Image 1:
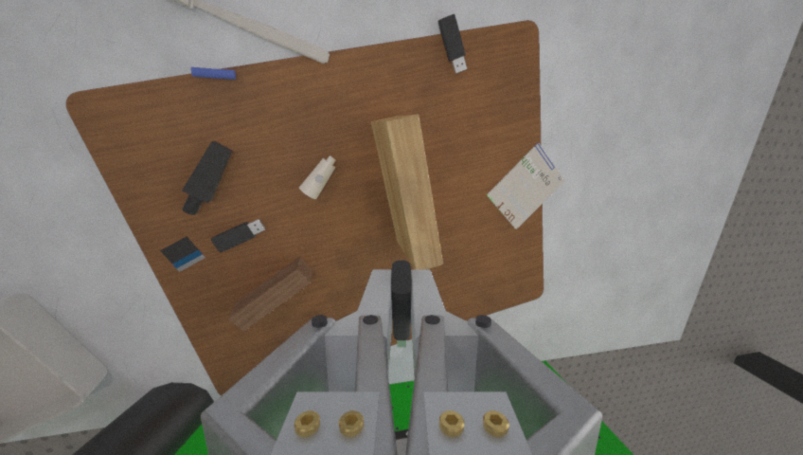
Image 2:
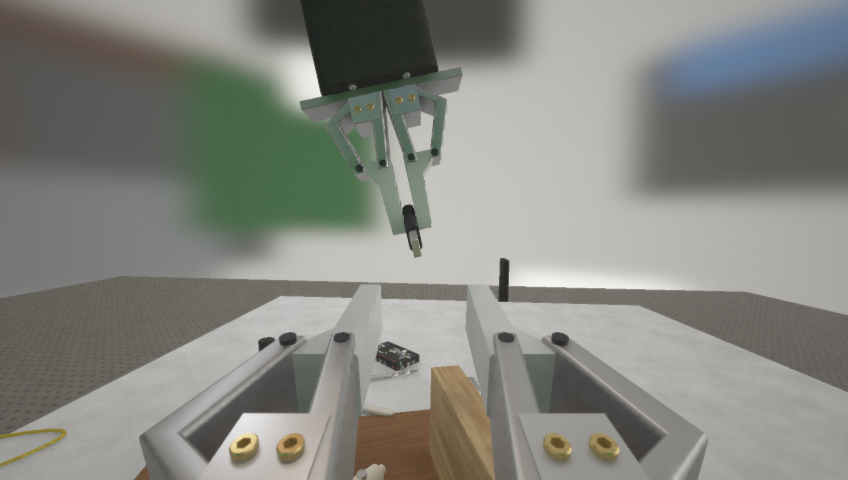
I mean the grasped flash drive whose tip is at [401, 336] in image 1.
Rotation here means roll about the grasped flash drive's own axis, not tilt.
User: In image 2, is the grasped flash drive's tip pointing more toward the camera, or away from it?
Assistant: Toward
